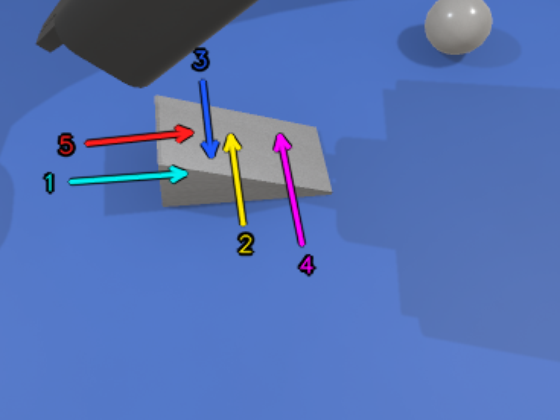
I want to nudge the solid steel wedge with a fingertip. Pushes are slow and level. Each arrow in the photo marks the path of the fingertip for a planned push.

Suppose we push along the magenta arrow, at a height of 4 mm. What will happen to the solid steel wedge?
It slides, and turns counterclockwise by about 40° (seen from above).
